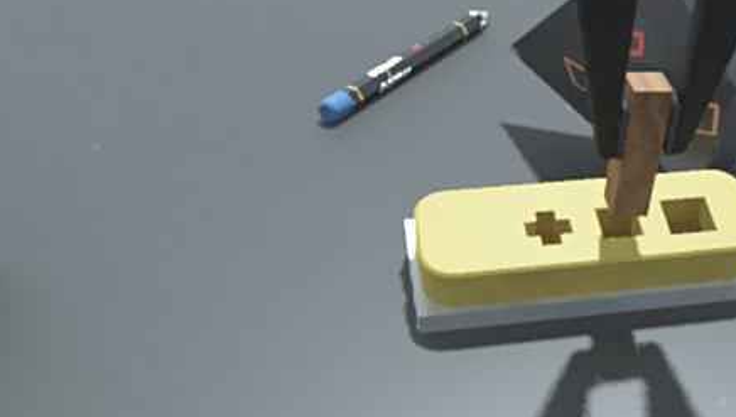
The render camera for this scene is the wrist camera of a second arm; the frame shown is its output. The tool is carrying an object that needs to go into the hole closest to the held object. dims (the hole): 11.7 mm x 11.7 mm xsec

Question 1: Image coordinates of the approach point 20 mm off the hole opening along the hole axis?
[627, 170]

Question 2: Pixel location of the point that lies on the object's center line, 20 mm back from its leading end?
[637, 142]

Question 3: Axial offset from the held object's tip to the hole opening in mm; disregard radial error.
9.2 mm

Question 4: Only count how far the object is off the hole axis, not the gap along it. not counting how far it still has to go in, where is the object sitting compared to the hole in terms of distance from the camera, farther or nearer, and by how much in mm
nearer, 2.9 mm

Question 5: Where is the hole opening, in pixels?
[619, 221]

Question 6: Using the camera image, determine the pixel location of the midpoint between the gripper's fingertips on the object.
[640, 151]

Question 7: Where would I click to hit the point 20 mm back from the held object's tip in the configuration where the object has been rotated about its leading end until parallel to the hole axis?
[634, 152]

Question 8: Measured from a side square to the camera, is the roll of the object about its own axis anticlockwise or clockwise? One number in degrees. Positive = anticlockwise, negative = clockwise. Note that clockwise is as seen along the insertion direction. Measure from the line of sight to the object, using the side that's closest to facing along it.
20.5

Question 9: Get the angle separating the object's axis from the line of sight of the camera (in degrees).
58.2 deg

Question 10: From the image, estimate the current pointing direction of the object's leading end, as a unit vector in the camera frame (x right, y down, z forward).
[-0.13, 0.79, 0.60]

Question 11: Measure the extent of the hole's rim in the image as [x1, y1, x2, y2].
[594, 205, 643, 238]

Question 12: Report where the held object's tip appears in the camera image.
[625, 206]

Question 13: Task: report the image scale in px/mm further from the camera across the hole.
2.5

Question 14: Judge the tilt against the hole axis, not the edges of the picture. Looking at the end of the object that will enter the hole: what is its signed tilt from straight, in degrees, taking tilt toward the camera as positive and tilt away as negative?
12.9°

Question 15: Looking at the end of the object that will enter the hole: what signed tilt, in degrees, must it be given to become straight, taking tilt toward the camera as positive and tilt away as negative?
-12.9°
